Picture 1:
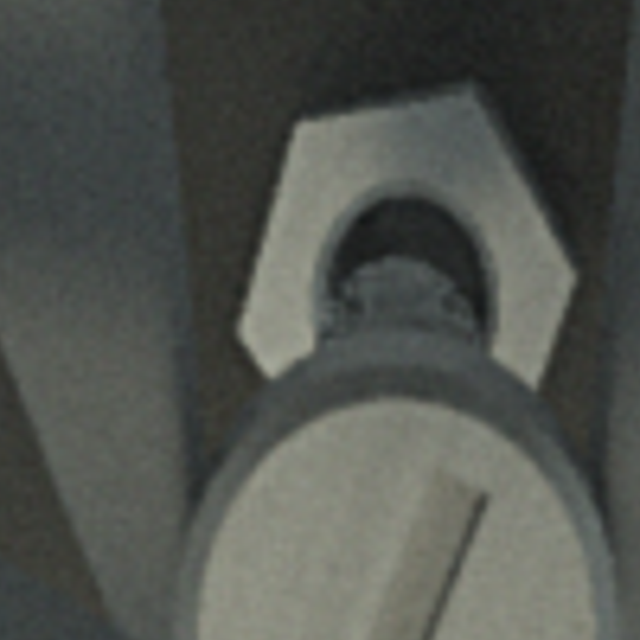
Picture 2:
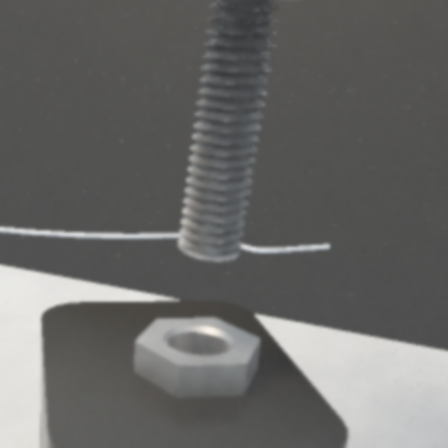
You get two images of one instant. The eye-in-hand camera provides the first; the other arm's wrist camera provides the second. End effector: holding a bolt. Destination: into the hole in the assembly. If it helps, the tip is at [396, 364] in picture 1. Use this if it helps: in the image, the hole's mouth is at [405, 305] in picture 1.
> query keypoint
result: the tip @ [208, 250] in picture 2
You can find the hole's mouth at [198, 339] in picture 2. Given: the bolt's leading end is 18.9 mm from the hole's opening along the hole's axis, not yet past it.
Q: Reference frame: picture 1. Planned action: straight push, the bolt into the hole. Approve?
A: Not yet. Swing the bolt's rear end 5° to the left, pivoting on its tip. Shift the bolt 1.2 mm to the left. Then slide it straight in.
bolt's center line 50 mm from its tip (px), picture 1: [396, 552]
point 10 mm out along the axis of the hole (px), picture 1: [392, 332]
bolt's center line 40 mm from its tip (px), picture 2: [242, 26]
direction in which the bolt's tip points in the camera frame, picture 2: [-0.10, 0.92, 0.37]
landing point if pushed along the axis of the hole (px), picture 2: [201, 342]
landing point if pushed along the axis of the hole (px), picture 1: [420, 310]
